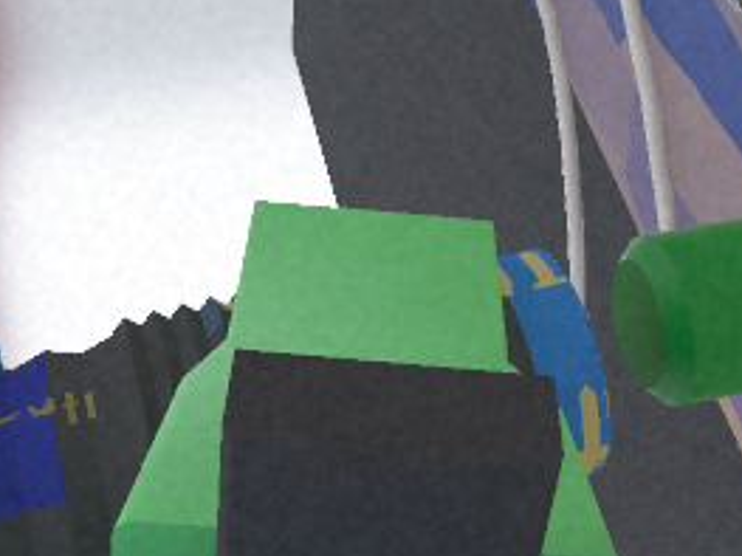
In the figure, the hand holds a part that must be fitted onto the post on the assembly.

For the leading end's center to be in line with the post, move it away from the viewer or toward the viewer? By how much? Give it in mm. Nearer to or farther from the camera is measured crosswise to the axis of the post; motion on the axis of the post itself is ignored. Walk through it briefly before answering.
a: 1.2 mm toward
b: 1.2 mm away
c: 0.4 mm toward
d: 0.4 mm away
Leading end at (564, 358), post at (637, 323)
Gap along the axis ≈ 8.2 mm
Pushed straight on, it lands at (646, 343)
Its miss has a component of 4.6 px toward the viewer
Scale that way ≈ 3.88 px/mm
Offset = 4.6 / 3.88 = 1.2 mm
Answer: b

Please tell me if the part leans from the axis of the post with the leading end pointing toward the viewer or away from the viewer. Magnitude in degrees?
toward, 1 deg

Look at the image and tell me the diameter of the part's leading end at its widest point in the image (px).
232 px

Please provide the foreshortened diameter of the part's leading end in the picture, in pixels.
66 px

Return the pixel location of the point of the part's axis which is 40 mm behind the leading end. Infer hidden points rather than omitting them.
(138, 469)

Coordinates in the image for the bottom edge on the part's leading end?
(594, 472)

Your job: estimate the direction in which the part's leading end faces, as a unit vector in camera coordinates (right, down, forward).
[0.96, -0.20, 0.21]

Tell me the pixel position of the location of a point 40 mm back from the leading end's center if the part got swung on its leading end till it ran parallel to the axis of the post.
(132, 437)

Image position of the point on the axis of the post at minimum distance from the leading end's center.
(556, 338)

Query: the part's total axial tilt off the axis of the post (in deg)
4 deg
